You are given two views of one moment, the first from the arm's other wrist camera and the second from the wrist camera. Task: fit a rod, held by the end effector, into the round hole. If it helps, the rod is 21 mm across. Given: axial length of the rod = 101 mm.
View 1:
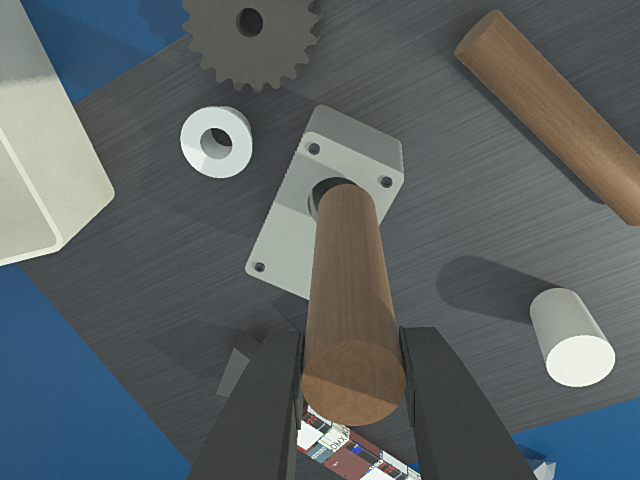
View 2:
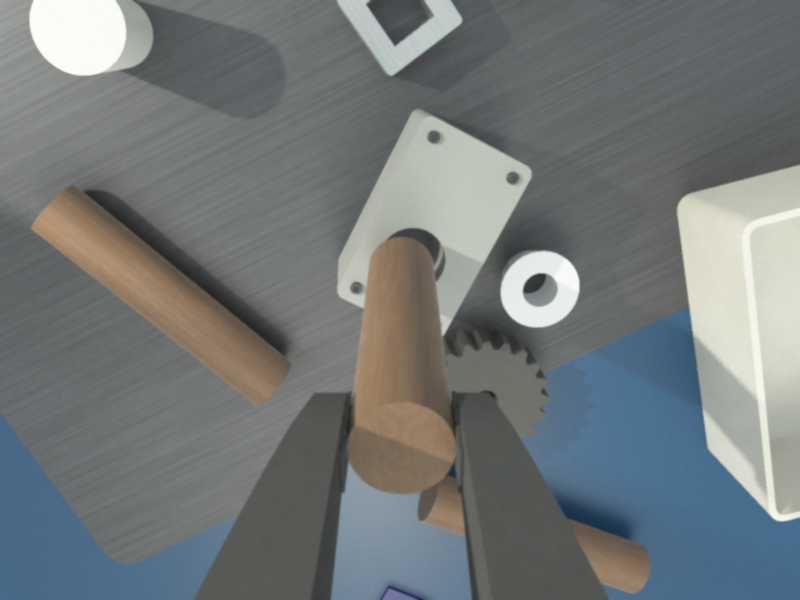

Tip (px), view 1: [346, 211]
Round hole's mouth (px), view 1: [337, 204]
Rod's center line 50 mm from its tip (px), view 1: [349, 272]
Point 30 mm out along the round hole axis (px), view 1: [330, 241]
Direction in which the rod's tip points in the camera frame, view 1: [0.03, -0.39, 0.92]
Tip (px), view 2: [401, 268]
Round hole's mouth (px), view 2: [412, 260]
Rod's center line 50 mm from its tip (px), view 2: [401, 335]
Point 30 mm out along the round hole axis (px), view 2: [421, 287]
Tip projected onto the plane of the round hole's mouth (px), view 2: [399, 262]
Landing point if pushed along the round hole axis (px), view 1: [347, 203]
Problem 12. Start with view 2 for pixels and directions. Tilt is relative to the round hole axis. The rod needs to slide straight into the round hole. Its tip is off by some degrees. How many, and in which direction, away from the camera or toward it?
3 degrees, toward the camera.
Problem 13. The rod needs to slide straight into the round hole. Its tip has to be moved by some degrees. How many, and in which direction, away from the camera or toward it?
3 degrees, away from the camera.
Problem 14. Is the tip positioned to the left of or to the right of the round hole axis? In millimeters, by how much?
Left, 4.0 mm
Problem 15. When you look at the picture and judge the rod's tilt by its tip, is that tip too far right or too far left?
The tip is too far right.
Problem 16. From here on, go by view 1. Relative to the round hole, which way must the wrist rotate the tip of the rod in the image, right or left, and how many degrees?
Right, 3 degrees
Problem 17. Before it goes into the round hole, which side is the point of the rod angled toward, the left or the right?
It's angled toward the left.
